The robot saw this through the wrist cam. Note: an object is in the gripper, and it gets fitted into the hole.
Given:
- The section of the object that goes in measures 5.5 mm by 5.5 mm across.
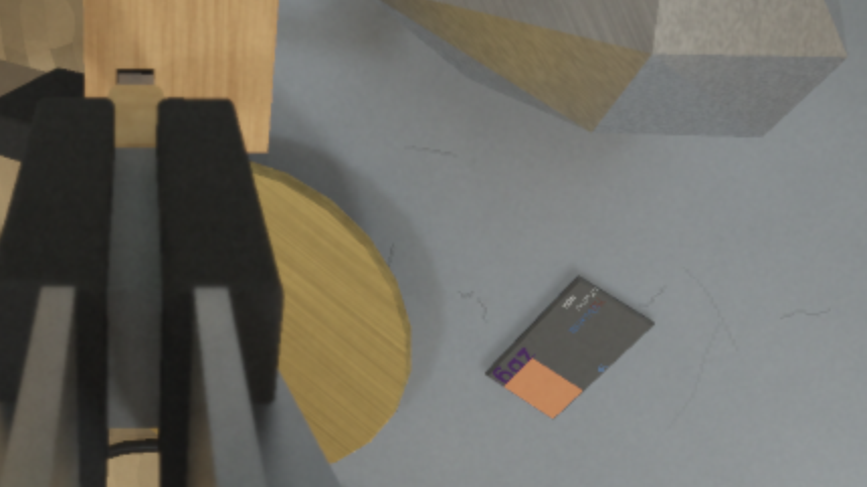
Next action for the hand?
It's lined up and straight, so slide it straight in.
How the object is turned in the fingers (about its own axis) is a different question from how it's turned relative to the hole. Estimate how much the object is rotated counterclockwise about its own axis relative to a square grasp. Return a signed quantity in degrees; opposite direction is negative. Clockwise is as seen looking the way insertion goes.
0.0
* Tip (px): [135, 89]
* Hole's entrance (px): [135, 86]
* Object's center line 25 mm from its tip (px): [135, 167]
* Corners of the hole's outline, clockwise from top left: [116, 68], [154, 69], [153, 103], [116, 103]
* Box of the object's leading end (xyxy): [118, 73, 153, 106]
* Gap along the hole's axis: 1.1 mm
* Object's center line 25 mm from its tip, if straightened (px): [135, 167]
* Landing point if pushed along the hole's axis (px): [135, 87]
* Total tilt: 0.0°
